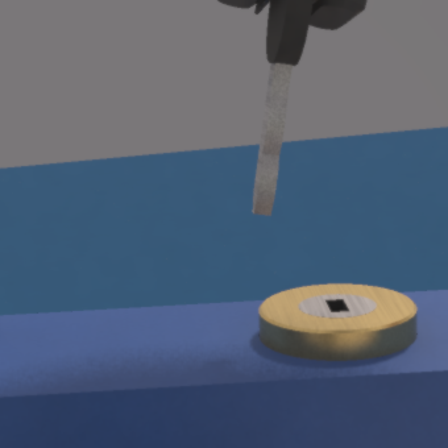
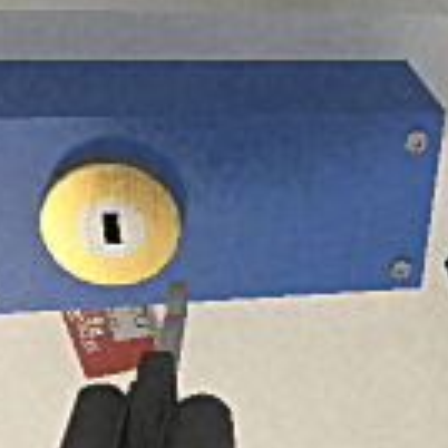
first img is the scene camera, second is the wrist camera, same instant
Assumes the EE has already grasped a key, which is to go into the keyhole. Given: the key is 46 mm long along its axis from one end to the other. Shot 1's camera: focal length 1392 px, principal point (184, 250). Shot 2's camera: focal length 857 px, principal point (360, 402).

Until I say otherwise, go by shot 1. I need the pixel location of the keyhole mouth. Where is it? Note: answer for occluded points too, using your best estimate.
(337, 305)

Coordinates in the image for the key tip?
(261, 214)

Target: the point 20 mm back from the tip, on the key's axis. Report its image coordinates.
(278, 86)

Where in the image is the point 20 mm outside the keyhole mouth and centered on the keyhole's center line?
(335, 181)

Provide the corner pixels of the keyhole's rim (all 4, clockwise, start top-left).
(324, 300), (343, 299), (350, 311), (331, 312)

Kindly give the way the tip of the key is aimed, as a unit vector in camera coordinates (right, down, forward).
[-0.12, 0.98, 0.15]

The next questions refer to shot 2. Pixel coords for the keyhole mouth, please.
(111, 228)

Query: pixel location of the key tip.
(180, 285)

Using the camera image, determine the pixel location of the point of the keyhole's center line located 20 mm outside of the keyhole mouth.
(112, 287)

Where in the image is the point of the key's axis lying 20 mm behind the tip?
(167, 363)

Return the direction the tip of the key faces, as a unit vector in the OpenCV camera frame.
[-0.04, -0.72, 0.70]

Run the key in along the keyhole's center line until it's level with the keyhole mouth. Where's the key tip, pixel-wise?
(175, 243)

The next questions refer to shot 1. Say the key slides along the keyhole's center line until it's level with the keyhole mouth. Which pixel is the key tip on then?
(264, 303)

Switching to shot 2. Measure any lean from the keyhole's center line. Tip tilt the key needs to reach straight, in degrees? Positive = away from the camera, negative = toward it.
+6°

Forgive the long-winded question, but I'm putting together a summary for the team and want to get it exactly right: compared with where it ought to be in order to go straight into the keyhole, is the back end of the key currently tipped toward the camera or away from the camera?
Away

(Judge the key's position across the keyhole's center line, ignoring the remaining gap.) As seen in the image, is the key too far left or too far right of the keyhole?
Too far right

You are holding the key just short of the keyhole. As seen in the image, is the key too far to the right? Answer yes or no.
Yes

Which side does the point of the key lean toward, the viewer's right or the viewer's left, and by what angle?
The viewer's right, 10°

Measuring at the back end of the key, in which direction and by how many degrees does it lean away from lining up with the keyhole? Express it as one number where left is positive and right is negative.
+10°

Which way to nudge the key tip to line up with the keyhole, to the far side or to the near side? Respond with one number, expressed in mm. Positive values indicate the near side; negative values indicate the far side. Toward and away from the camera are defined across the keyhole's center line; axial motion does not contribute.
3

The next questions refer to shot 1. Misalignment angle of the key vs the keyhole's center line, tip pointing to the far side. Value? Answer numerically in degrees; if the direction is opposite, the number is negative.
-7

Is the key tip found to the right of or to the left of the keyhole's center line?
left

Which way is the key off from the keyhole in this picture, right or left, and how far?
Left, 12 mm
